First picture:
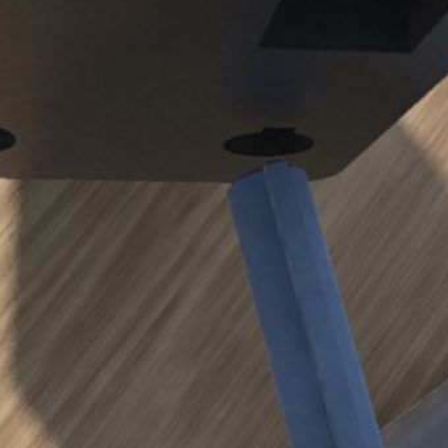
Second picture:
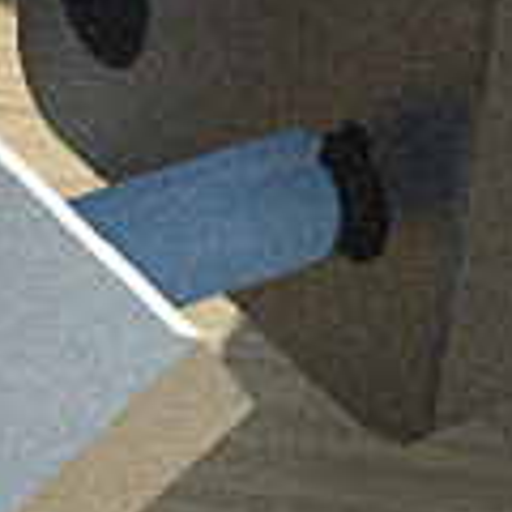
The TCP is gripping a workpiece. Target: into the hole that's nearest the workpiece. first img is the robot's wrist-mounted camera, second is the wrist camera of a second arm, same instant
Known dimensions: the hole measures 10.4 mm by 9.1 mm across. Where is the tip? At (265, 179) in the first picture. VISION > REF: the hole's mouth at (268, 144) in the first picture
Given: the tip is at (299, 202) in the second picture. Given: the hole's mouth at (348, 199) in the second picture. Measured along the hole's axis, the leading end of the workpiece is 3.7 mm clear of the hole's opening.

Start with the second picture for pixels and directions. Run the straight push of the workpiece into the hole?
No. Tilt the workpiece's back end 14 degrees to the far side, pivoting on its tip. Move the workpiece 0.8 mm toward the bottom of the picture. Then guide it straight in.
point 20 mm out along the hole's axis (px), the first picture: (273, 346)
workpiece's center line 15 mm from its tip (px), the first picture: (304, 326)
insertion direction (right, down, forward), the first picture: [-0.01, -0.98, 0.19]
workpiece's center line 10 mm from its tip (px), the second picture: (193, 237)
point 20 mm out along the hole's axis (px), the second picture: (91, 282)
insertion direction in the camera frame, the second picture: [0.83, -0.30, 0.47]
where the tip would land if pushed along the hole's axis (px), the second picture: (345, 187)
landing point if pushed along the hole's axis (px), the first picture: (264, 143)

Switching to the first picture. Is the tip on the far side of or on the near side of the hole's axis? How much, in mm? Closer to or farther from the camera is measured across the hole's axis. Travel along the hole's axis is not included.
0.7 mm to the near side

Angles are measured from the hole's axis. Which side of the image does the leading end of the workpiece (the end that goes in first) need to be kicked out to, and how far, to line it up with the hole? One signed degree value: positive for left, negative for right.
-13°

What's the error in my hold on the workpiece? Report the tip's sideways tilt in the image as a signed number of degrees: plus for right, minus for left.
-13°
